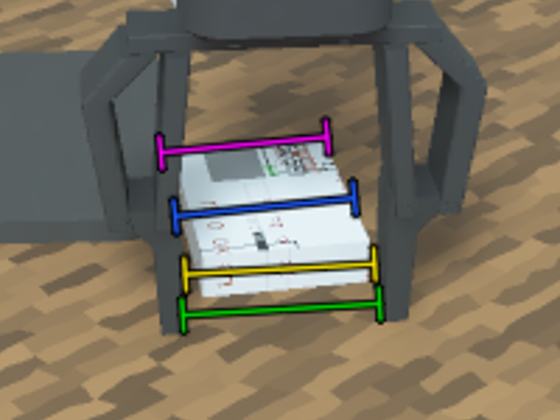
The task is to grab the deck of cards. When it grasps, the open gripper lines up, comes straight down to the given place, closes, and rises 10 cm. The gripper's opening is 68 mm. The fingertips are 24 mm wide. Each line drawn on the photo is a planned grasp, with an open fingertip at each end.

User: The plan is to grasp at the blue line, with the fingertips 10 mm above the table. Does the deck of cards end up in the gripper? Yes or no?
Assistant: Yes
